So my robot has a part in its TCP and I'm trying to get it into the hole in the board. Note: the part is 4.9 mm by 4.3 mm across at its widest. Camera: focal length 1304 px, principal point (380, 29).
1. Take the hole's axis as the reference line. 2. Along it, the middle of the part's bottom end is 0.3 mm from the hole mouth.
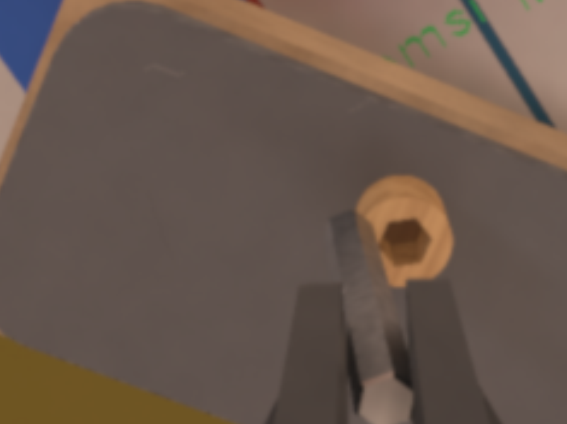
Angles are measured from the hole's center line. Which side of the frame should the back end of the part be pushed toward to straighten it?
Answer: Left
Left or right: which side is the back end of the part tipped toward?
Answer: Right
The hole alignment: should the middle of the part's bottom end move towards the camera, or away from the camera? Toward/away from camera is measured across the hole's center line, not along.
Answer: Away
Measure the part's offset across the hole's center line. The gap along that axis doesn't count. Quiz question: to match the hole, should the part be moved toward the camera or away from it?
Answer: Away from it
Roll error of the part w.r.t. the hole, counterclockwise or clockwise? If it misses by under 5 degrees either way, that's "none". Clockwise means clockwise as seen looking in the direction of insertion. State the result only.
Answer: Counterclockwise
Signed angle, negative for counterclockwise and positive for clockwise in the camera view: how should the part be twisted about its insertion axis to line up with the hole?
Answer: 12.3°
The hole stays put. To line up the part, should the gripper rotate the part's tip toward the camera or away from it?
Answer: Rotate the tip 3.2° away from the camera.
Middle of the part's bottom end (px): (348, 231)
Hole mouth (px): (405, 242)
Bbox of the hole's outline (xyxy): [378, 218, 431, 266]
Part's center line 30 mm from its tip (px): (383, 390)
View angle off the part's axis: 23.3 degrees
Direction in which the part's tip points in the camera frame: [-0.11, -0.24, 0.96]
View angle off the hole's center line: 20.9 degrees
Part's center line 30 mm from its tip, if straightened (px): (361, 373)
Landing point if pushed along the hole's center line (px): (348, 230)
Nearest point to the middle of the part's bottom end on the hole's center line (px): (405, 243)
